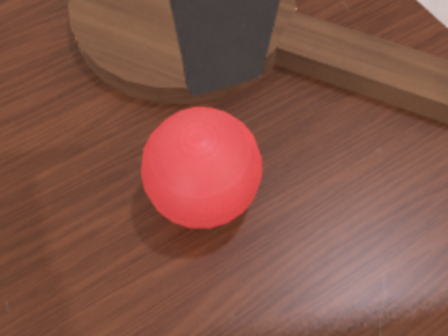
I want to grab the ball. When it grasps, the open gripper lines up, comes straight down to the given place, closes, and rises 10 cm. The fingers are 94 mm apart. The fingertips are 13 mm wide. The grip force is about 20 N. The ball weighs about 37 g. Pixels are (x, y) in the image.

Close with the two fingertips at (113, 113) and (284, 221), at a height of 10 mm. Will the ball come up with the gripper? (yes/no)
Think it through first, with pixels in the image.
Way in: clear.
The fingers overlap it by 39 mm from their tips.
Width at the pads: 48 mm
Once gripped, the pads press on it head-on.
Weight: about 37 g
Center of mass: (201, 167), 5 mm horizontally from the middle of where it's gripped
The pads can hold that.
Answer: yes
